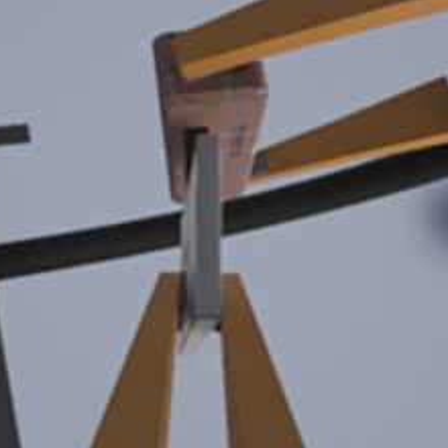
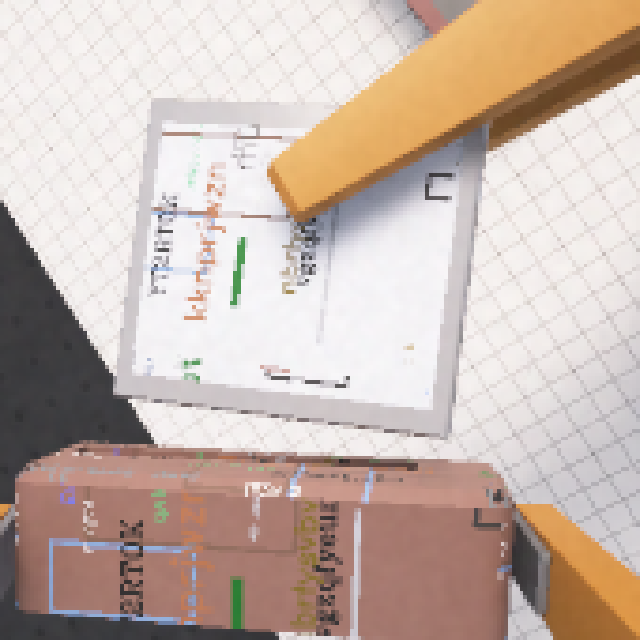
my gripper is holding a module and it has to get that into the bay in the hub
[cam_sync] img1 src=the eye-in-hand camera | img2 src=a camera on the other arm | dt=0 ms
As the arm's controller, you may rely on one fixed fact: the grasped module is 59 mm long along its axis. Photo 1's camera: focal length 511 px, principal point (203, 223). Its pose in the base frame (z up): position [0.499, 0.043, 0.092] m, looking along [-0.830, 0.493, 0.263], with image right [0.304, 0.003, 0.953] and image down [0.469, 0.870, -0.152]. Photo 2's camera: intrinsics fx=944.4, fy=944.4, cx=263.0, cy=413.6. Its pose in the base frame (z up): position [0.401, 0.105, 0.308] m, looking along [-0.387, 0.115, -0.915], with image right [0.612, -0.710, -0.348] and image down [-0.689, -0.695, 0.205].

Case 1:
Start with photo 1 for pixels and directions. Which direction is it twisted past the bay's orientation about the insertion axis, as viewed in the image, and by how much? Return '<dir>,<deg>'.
clockwise,6

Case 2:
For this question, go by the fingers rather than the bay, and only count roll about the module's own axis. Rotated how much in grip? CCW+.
-6°

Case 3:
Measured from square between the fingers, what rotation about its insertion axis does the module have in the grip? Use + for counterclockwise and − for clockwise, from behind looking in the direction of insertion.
-6°

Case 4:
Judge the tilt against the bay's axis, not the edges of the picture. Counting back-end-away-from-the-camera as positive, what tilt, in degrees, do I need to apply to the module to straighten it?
5 degrees

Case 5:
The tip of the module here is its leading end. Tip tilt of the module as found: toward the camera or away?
As found, the tip is tilted 5° away from the camera.

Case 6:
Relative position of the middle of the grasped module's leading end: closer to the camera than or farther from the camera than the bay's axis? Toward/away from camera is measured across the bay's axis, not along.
closer

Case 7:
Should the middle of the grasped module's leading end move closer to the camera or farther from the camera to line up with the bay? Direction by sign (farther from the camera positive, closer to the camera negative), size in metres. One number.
0.0060
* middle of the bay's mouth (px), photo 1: (196, 169)
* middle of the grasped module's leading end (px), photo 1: (198, 182)
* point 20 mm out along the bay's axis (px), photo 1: (202, 217)
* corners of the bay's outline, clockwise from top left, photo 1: (183, 128), (208, 125), (205, 199), (186, 201)
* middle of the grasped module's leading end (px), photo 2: (275, 417)
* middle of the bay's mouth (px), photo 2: (243, 457)
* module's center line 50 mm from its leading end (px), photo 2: (309, 157)
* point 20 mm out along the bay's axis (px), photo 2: (245, 353)
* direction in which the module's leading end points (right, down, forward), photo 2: [-0.13, 0.99, 0.00]
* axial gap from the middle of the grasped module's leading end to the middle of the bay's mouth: 0.0079 m
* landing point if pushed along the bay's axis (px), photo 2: (274, 458)
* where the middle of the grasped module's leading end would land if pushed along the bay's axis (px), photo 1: (195, 163)

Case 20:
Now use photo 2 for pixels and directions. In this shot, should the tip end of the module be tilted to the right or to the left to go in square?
It should be tilted to the right.

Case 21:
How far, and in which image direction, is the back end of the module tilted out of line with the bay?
6° to the right
